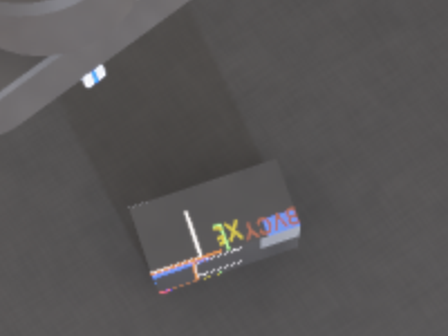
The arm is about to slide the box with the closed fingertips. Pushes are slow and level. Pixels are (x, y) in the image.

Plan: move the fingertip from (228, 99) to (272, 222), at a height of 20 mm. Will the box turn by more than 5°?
Yes
